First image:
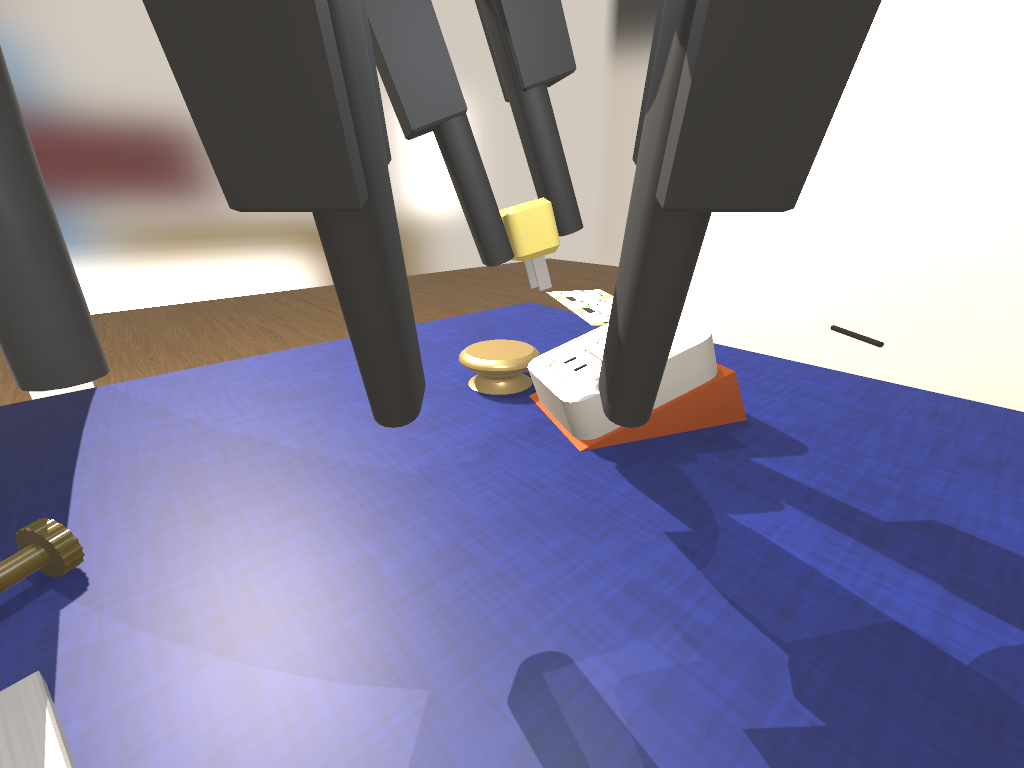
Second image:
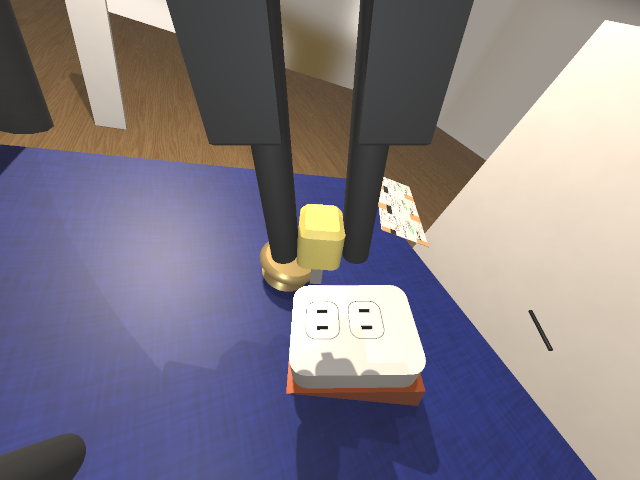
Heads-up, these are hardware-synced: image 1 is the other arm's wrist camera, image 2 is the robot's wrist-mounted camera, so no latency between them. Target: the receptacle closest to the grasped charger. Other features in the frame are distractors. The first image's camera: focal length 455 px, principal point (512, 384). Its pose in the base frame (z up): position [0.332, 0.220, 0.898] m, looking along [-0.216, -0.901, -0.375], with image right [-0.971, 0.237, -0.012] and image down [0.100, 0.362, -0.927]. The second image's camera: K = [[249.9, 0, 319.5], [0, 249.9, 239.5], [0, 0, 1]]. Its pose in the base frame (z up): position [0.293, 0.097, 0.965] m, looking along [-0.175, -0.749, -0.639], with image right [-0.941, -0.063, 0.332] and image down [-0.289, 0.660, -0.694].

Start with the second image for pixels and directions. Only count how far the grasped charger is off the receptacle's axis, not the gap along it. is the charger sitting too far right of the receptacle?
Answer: no
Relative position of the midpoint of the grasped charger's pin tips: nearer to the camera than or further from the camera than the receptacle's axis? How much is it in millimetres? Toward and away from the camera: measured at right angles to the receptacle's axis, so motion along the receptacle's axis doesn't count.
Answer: further, 2.5 mm
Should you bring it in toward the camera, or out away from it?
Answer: In toward the camera
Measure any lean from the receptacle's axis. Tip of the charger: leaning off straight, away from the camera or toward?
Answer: Toward
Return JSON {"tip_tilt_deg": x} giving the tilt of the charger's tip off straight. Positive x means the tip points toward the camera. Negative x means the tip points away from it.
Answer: {"tip_tilt_deg": 5}
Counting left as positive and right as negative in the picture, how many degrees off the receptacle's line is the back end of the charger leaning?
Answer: -5°
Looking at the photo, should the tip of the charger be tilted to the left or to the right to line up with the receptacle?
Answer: To the right.
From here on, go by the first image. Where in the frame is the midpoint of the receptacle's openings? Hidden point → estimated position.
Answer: (575, 363)
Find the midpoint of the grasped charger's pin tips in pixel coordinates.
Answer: (541, 288)
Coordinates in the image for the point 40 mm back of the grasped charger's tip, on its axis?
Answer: (520, 204)
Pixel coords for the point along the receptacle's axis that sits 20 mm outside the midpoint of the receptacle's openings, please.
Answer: (565, 330)
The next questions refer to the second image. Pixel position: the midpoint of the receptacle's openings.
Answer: (322, 319)
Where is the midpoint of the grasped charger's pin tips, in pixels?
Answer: (315, 275)
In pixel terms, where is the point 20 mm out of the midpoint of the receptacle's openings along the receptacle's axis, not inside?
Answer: (322, 303)
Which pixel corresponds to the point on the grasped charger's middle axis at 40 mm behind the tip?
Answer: (322, 217)
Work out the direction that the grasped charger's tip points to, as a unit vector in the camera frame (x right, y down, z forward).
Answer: [-0.09, 0.79, 0.61]
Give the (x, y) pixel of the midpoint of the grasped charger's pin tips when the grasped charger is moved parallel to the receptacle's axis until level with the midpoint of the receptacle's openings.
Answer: (316, 316)
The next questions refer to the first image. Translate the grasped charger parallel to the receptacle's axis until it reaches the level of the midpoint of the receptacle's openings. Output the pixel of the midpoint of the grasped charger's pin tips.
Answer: (566, 365)
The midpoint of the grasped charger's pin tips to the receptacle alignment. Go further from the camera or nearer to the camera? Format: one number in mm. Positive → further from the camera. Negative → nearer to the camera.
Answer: -1.0
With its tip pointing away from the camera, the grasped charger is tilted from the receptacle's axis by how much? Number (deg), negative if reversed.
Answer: -6
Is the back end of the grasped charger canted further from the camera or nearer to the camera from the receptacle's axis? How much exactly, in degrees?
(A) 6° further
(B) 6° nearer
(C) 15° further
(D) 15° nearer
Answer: A
